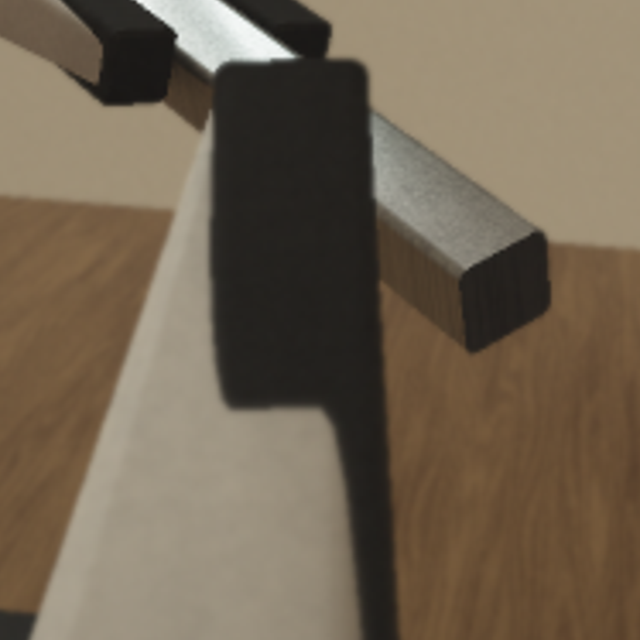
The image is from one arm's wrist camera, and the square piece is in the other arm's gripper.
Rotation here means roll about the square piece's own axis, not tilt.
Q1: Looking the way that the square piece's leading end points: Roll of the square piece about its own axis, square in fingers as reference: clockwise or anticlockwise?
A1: clockwise
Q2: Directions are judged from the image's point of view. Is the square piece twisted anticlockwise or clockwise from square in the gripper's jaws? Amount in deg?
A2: anticlockwise, 22°
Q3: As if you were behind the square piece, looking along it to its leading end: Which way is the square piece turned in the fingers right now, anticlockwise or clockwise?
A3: clockwise
